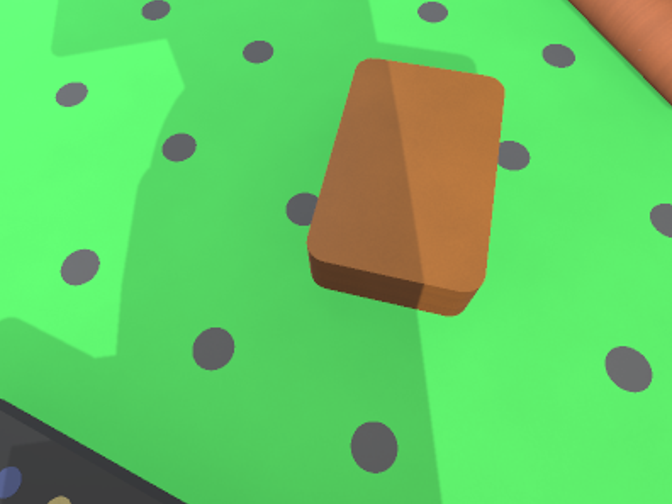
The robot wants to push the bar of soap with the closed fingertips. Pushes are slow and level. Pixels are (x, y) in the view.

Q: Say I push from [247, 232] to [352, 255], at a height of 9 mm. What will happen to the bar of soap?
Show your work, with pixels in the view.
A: In the view, it goes mostly right.
The center of mass is at [408, 179].
The push's line passes below the center of mass.
Pushing right, below the center of mass, turns it counterclockwise.
Answer: It slides, and turns counterclockwise by about 25° (seen from above).
